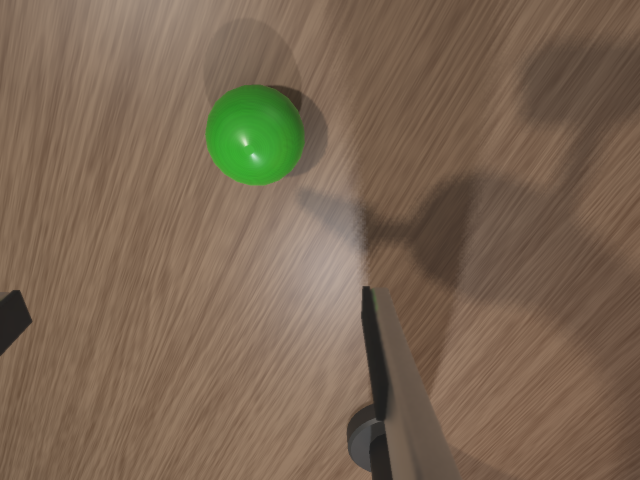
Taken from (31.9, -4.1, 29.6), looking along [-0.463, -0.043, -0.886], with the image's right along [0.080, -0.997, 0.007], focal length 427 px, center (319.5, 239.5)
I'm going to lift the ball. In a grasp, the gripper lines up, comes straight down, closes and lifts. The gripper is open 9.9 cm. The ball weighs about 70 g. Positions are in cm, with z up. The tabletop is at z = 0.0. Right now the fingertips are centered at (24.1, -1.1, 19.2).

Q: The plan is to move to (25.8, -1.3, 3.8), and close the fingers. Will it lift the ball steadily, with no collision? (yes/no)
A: yes
